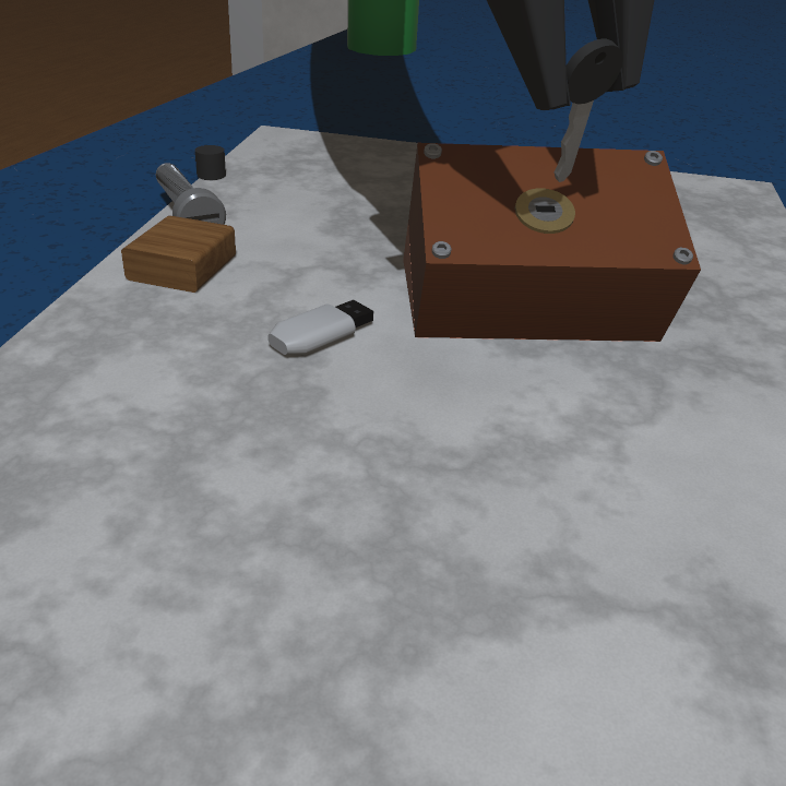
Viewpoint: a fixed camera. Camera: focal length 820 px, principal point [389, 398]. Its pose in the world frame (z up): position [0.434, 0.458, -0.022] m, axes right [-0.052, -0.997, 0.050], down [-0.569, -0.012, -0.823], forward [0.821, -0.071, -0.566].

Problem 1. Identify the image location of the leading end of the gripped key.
[559, 179]
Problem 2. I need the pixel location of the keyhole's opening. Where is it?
[545, 209]
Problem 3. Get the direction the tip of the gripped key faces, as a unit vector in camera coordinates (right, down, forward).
[-0.06, 0.56, 0.83]
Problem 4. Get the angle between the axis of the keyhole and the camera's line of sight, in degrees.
48.3°
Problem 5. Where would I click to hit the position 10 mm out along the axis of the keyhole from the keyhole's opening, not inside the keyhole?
[551, 187]
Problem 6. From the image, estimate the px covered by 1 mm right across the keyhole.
2.8
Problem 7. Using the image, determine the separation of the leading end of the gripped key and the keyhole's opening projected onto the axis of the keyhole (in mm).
12 mm
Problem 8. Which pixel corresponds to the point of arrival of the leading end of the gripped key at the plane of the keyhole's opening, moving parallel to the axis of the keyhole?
[551, 204]
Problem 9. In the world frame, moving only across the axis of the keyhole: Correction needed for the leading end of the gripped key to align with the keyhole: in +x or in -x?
-x
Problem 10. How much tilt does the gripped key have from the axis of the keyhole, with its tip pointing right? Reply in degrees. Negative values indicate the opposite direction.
+0.3
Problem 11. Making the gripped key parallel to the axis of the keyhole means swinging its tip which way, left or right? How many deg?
Left, 0.3°
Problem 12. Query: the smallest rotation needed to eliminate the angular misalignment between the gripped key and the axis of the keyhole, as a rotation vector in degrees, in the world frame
[0, -1, 0]
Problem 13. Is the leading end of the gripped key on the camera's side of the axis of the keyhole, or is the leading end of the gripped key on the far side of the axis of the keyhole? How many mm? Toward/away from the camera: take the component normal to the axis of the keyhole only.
Far side, 3 mm
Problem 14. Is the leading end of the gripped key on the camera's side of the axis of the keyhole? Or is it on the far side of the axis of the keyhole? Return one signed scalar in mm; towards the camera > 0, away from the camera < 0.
-3
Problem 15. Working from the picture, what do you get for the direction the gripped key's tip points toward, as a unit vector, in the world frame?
[0.36, 0.00, -0.93]
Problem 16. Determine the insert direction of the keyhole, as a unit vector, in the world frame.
[0.38, 0.00, -0.93]
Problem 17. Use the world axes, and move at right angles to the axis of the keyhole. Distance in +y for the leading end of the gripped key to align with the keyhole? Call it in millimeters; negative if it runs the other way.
+3
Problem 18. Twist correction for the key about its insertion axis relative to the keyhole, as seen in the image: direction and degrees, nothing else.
clockwise 24.7°
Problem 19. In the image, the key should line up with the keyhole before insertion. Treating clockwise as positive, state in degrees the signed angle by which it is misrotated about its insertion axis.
-24.7°
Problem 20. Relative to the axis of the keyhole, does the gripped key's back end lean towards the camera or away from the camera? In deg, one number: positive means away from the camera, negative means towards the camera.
+0.7
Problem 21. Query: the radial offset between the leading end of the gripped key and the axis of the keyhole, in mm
4 mm
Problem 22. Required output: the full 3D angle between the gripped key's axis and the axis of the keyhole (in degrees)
0.8°
